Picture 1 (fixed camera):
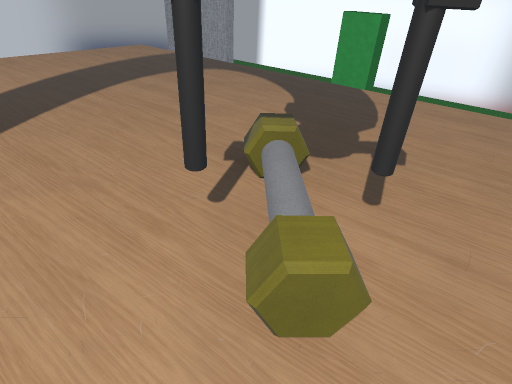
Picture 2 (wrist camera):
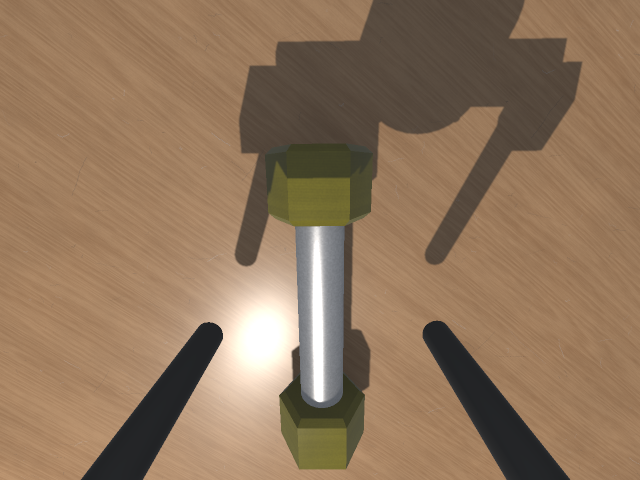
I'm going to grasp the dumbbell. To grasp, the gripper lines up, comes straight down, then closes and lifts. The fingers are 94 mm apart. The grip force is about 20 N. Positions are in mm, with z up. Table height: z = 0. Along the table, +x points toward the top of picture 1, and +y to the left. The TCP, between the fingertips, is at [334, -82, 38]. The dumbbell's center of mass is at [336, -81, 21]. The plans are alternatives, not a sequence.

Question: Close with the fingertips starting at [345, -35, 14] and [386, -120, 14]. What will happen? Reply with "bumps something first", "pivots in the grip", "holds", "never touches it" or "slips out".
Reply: pivots in the grip

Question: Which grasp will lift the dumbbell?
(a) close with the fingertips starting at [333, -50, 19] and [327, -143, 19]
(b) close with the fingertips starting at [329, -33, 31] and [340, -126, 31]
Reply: (a)

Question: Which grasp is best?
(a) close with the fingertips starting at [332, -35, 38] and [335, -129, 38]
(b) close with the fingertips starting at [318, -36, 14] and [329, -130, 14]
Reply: (b)

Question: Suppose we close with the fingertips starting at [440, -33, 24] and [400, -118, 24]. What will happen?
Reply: It slips out as the fingers close.

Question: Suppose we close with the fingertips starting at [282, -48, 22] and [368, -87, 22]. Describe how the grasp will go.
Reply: A finger hits the dumbbell on the way in.

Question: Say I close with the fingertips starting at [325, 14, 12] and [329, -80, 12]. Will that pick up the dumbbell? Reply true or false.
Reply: false

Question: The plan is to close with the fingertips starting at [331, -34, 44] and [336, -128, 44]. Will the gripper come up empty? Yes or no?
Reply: Yes

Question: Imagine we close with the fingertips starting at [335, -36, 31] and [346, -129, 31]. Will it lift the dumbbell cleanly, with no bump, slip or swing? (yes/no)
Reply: no

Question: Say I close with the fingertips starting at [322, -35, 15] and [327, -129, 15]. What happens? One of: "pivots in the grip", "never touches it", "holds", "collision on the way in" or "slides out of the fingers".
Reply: holds

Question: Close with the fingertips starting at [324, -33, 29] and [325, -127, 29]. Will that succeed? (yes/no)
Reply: no
